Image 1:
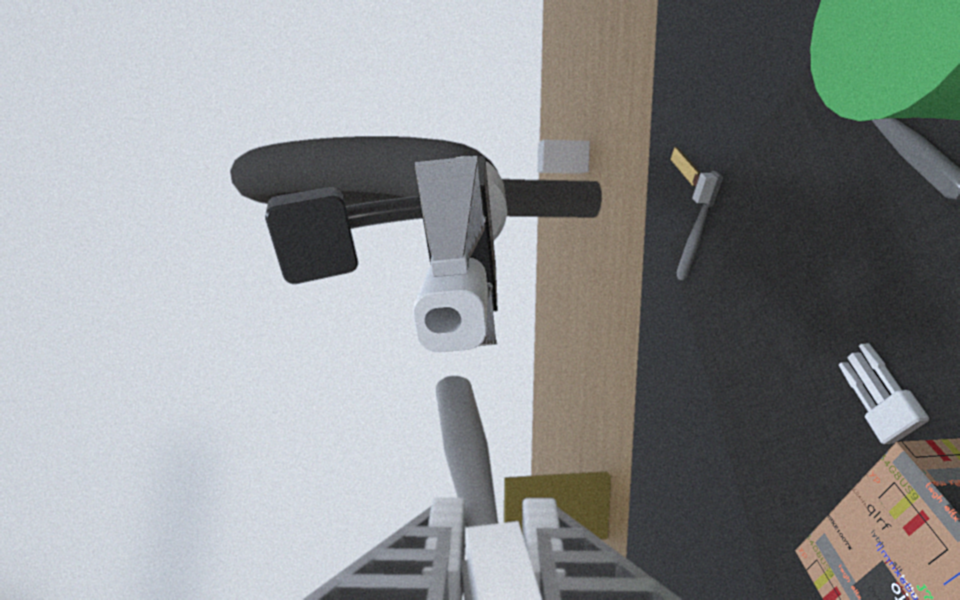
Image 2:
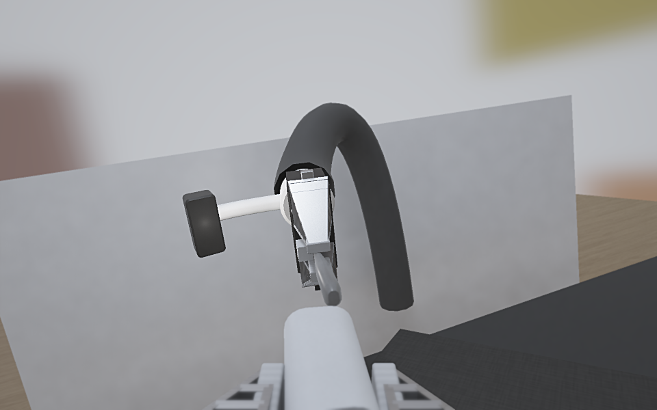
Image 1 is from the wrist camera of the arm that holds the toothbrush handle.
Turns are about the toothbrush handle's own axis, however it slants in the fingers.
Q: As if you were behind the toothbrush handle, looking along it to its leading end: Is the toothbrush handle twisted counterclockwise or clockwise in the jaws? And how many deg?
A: counterclockwise, 0.2 degrees

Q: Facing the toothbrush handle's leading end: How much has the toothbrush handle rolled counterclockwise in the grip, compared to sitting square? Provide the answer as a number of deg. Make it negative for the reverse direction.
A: -0.2

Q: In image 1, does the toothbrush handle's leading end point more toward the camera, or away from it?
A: away
